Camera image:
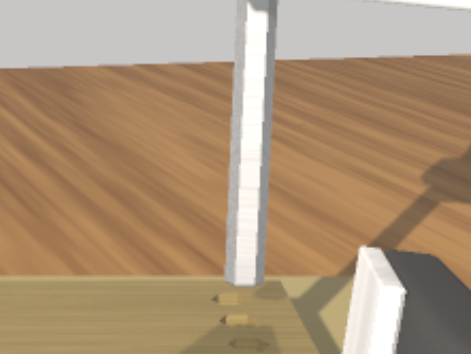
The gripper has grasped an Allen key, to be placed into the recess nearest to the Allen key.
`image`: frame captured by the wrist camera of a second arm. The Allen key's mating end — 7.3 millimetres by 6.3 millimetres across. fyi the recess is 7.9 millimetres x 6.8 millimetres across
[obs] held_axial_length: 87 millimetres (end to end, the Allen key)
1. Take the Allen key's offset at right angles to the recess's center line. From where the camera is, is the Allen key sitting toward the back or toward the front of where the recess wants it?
back
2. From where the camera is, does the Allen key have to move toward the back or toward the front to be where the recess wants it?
front
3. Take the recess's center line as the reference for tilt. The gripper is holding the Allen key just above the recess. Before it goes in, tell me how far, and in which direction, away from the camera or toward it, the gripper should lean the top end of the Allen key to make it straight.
6 degrees, toward the camera
